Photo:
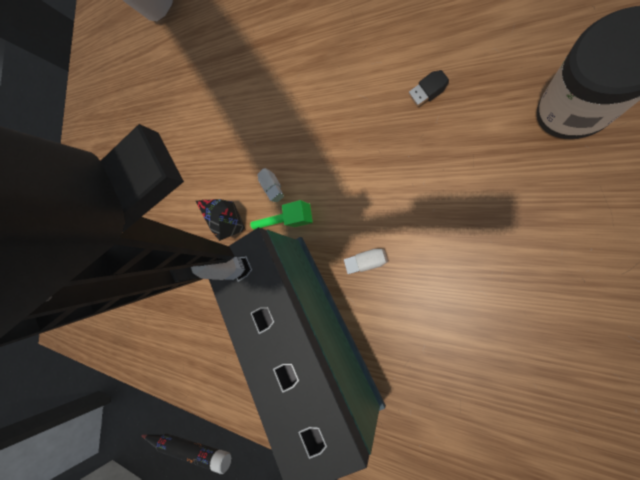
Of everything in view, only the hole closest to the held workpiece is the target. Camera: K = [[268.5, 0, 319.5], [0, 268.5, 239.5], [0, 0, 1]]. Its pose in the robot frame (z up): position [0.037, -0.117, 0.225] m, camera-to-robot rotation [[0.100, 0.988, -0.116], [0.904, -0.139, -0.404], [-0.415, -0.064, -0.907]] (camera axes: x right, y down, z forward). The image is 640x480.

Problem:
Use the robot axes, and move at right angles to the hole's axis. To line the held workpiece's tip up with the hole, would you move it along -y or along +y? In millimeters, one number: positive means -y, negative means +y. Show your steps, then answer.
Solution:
Move down in the image ≈ -0.1 mm, along [0.99, -0.15, 0.08]
Move farther from the camera ≈ -2.5 mm, along [-0.16, -0.98, 0.12]
y: -0.1 × -0.15 + -2.5 × -0.98 = 2.5 mm
Answer: -2.5

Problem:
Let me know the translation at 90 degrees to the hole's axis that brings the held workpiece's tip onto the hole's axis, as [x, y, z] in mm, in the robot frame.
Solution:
[0.3, 2.5, -0.3]

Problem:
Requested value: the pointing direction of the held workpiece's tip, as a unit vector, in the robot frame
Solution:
[0.11, -0.05, -0.99]

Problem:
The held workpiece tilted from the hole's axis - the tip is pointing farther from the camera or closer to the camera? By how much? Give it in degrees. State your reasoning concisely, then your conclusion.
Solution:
Tip at (236, 267)
20 mm back along its center line: (214, 264)
If it were straight, that would be at (216, 266)
The difference has a component of 2.6 px farther from the camera
At about 1.39 px/mm, that's 2.6 / 1.39 = 1.9 mm
Its back end leans asin(1.9 / 20) = 5° that way, so its tip points closer to the camera
Answer: closer, 5°

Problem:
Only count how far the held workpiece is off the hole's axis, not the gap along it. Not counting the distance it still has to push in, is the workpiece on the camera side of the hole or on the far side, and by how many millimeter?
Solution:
On the far side, 2.5 mm.

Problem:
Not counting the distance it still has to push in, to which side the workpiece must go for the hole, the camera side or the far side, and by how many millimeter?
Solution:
To the camera side, 2.5 mm.

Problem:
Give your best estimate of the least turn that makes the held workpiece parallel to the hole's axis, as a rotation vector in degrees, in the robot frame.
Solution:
[-5, 3, -1]
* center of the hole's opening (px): (241, 267)
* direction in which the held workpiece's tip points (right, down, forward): [0.38, 0.18, 0.91]
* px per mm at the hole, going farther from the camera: 1.3
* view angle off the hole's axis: 34°
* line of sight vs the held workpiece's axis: 40°
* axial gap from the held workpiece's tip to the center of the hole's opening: 2.0 mm
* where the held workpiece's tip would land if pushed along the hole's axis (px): (238, 267)
